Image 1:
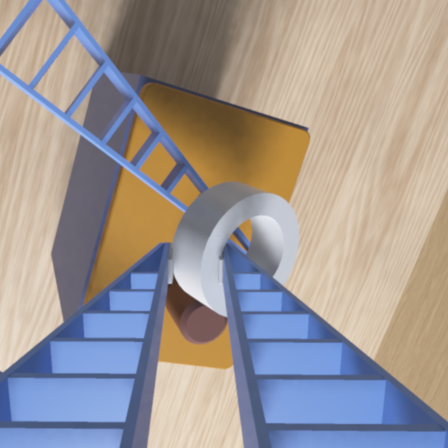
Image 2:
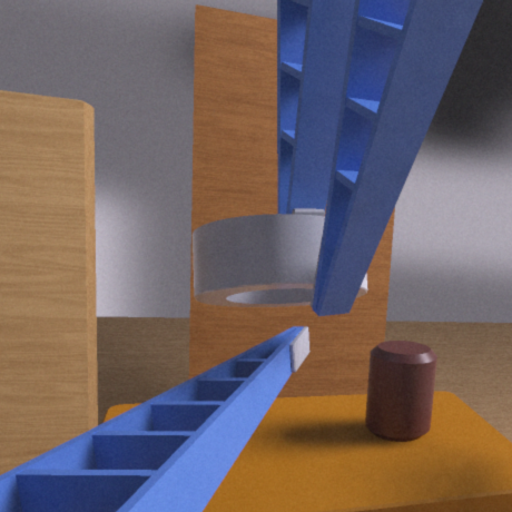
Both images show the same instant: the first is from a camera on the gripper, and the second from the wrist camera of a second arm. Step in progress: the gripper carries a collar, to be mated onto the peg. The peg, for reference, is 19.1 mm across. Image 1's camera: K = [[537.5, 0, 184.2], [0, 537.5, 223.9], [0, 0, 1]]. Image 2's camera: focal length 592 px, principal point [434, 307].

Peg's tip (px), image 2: [404, 347]
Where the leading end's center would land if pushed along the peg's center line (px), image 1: [205, 227]
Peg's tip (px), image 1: [205, 323]
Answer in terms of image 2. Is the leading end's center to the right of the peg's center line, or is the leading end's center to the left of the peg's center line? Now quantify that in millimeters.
Left, 31.6 mm
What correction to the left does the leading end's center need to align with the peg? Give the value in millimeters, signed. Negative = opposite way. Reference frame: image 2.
-31.6
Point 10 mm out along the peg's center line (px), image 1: [215, 336]
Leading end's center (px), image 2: [284, 296]
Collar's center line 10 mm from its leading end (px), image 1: [242, 251]
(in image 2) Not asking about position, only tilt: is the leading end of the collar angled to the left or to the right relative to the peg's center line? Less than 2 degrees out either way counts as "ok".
Right
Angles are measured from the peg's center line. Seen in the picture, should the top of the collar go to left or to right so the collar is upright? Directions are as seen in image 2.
right
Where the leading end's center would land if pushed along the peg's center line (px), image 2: [281, 361]
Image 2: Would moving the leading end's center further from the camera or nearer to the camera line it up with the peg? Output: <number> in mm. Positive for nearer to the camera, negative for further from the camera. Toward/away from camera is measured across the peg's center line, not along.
-20.1
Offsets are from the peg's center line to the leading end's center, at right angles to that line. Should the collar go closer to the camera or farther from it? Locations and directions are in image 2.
Farther
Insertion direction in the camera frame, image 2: [-0.09, 0.98, 0.18]
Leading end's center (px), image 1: [221, 241]
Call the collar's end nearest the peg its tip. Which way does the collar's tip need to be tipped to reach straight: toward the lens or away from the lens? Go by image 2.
Away from the lens, by 18°.
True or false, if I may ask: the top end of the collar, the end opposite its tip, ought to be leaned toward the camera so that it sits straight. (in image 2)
True
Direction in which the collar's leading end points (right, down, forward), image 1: [-0.58, -0.29, 0.76]
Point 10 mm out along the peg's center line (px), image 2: [407, 312]
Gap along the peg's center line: 15.9 mm
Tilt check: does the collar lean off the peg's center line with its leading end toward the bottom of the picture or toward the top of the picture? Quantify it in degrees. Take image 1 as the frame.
Up, 3 degrees
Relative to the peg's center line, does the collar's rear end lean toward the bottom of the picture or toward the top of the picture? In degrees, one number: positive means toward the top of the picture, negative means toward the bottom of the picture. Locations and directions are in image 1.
-3
